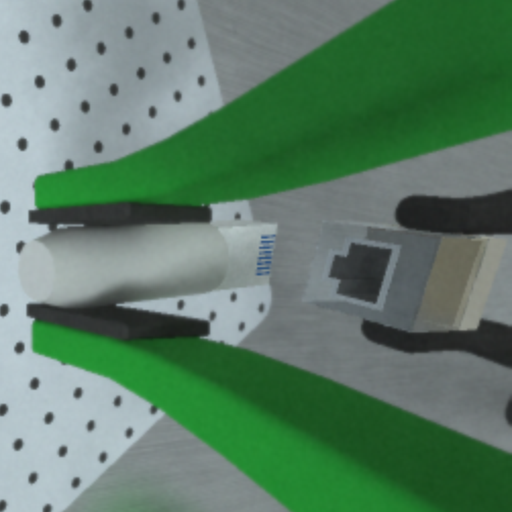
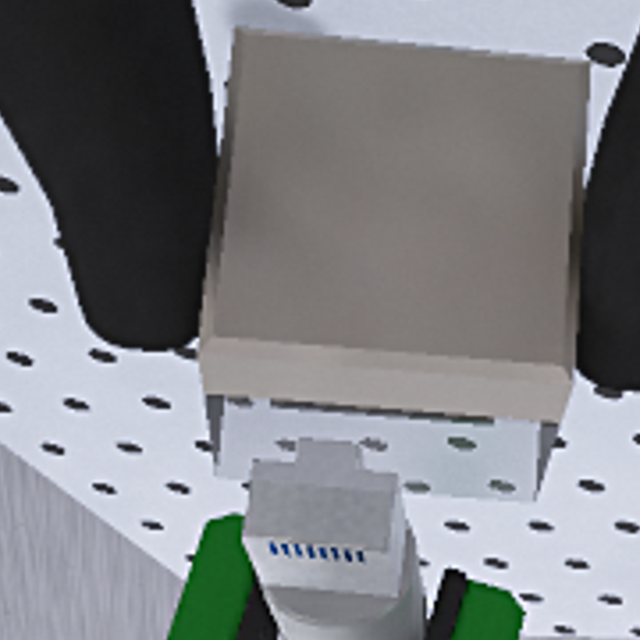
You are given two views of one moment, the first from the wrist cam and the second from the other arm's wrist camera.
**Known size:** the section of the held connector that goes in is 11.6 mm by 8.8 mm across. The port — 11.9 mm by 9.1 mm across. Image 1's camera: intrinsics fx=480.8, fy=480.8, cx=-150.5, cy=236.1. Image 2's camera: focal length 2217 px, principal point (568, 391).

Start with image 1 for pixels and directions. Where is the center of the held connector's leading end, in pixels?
(254, 251)
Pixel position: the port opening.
(363, 272)
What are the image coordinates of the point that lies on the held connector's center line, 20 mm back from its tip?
(174, 258)
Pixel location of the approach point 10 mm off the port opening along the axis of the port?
(333, 272)
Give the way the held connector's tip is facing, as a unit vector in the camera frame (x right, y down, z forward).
[0.96, -0.06, 0.27]
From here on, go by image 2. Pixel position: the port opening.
(388, 348)
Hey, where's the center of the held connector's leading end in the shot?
(319, 504)
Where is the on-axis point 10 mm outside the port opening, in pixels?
(384, 398)
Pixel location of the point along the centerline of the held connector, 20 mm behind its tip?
(339, 568)
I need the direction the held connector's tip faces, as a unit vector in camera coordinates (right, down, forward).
[0.02, -0.33, -0.94]
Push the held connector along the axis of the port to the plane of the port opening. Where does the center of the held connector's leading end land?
(319, 351)
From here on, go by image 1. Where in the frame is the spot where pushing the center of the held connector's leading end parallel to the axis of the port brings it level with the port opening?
(372, 253)
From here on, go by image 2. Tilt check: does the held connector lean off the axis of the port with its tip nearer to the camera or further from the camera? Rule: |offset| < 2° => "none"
none
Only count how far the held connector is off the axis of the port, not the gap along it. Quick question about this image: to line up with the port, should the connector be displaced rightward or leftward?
It should be displaced rightward.
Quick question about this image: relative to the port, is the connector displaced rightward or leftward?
It's displaced leftward.
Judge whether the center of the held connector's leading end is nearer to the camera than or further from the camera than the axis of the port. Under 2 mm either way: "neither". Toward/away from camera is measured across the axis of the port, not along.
neither
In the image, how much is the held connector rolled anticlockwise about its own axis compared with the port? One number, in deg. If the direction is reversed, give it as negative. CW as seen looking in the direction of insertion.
2
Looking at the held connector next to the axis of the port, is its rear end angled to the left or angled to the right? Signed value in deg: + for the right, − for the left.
5
